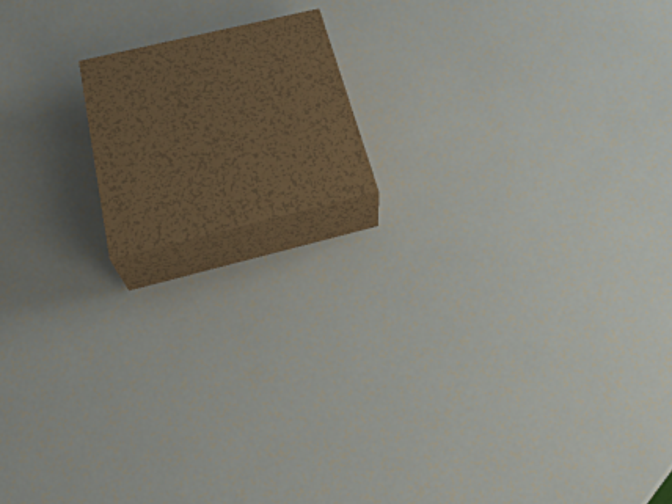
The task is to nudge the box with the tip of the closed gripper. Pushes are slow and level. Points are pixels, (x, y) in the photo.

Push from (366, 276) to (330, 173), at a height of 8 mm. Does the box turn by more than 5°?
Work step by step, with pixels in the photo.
In the photo, it goes mostly up.
The center of mass is at (228, 143). Projected to the push's height, it's at (231, 153).
The push's line passes right of the center of mass.
Pushing up, right of the center of mass, turns it counterclockwise.
Answer: Yes.
